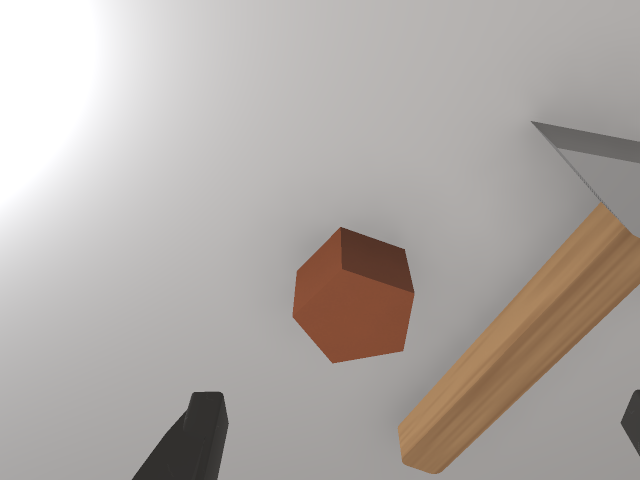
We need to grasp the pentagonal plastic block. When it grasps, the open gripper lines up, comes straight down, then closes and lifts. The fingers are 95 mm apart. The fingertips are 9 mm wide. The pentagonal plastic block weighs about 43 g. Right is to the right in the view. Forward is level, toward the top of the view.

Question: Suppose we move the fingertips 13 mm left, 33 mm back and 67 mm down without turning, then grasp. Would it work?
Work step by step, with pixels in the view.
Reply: Open fingertips: (230, 325) and (478, 323)
Their height above the table: 35 mm
Way in: clear.
Between the pads: nothing. They close 4 mm short of it.
Answer: No.

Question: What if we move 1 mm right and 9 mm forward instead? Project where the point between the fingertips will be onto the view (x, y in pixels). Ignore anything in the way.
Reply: (431, 380)
